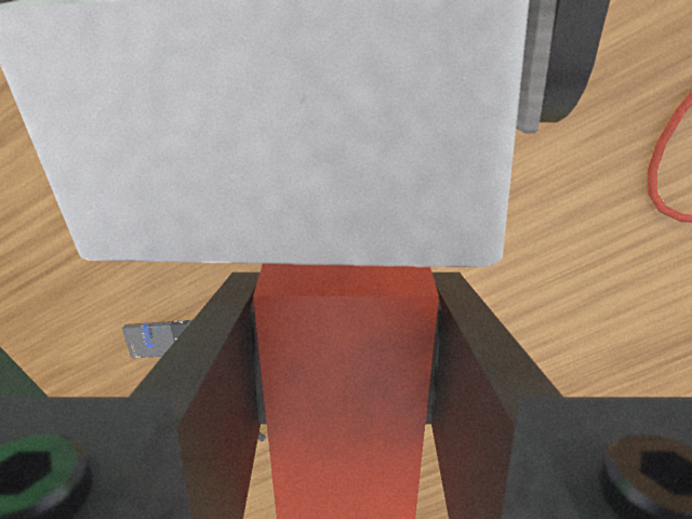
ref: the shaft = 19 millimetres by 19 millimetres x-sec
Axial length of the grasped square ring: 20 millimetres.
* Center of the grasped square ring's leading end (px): [316, 174]
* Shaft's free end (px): [345, 252]
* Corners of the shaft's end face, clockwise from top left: [275, 218], [416, 218], [438, 296], [253, 296]
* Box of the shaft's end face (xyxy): [253, 218, 438, 296]
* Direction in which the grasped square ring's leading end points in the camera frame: [0.08, 0.84, 0.54]
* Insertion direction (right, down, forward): [0.00, 0.87, 0.49]
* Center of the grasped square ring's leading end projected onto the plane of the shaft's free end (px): [318, 252]
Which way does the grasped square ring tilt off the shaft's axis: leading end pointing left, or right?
Right
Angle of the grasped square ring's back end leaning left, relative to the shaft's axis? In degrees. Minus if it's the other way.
4.4
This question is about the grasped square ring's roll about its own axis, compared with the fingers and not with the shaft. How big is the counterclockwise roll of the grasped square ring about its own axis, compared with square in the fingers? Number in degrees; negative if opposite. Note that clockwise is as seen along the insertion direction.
-10.2
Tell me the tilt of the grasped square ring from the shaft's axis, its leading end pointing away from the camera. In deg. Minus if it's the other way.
3.1
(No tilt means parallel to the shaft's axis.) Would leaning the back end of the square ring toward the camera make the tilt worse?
Yes
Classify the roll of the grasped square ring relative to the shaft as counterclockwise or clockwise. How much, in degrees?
8.5° clockwise
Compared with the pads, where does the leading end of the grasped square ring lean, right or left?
Right
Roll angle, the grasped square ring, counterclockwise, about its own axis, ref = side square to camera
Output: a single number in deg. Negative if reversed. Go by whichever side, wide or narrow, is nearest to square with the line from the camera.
-13.7
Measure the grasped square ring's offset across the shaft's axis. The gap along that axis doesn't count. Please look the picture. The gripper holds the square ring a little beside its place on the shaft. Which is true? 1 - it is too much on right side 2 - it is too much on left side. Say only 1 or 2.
2
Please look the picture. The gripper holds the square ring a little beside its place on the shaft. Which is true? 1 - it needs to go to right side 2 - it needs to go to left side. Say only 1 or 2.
1
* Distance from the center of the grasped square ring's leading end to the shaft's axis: 3.2 mm
